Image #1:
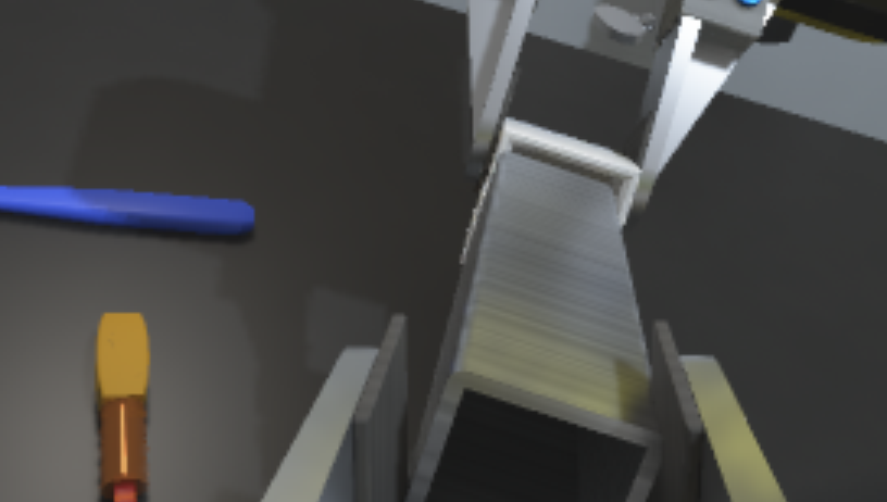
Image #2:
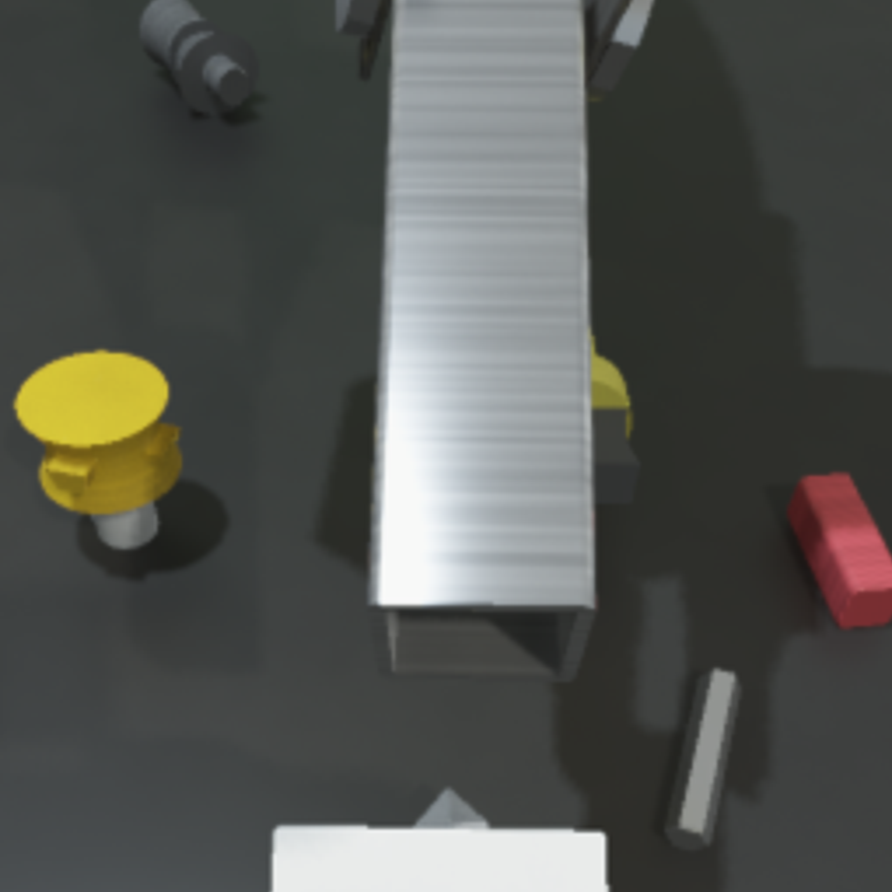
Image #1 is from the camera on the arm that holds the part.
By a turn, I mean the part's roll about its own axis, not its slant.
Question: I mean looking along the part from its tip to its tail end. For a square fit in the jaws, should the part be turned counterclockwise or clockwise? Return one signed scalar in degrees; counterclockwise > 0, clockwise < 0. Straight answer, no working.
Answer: -18

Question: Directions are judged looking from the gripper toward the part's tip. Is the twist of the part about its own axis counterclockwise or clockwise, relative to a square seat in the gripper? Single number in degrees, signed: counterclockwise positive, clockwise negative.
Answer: -18

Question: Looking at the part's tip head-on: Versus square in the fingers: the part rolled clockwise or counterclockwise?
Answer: counterclockwise
